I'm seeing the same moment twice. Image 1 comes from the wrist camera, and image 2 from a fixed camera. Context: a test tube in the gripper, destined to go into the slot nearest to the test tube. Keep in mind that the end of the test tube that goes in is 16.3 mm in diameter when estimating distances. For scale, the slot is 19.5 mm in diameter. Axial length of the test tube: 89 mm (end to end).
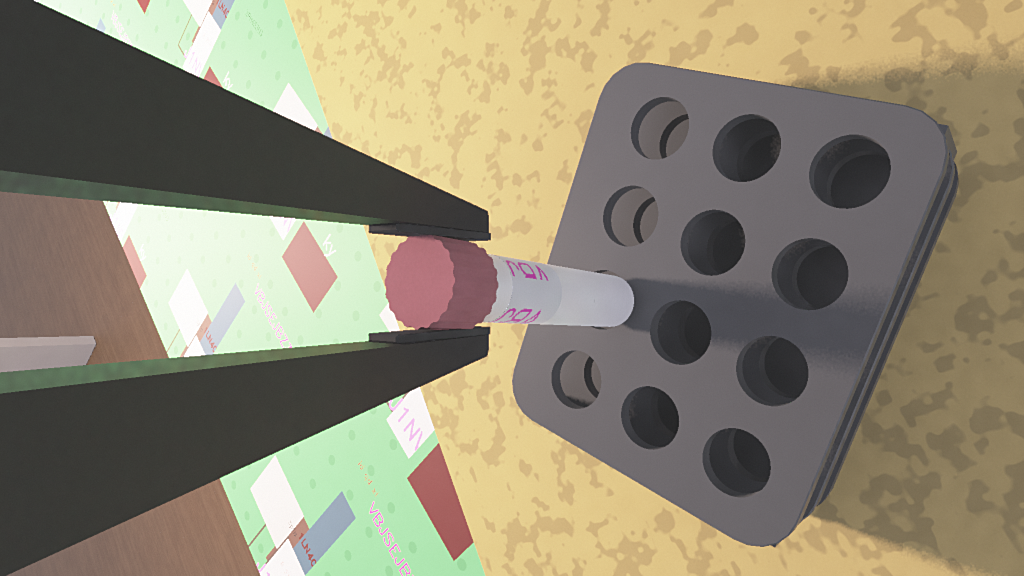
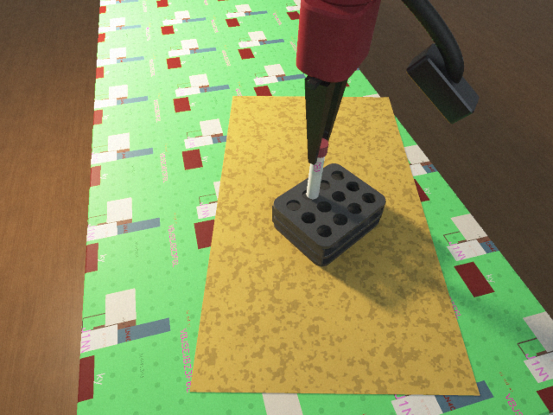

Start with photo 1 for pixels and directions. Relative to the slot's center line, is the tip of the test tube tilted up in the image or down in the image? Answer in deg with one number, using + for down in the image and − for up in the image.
+2

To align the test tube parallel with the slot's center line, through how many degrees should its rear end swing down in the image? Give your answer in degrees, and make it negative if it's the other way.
+2

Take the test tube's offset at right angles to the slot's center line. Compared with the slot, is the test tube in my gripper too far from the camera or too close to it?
It's too close to the camera.

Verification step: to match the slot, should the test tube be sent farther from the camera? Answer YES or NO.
YES

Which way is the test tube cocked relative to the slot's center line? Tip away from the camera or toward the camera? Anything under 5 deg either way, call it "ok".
ok
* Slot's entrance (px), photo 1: [602, 299]
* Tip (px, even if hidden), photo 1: [611, 301]
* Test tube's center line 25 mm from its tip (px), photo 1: [571, 297]
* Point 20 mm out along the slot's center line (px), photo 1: [569, 298]
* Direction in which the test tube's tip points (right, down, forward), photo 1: [0.58, 0.06, 0.81]
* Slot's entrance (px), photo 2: [309, 194]
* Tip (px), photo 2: [312, 195]
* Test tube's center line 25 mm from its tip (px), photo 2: [314, 181]
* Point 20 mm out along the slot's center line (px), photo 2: [310, 184]
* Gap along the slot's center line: 0.0024 m
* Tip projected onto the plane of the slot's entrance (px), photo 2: [312, 196]
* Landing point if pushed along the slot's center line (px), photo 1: [615, 301]
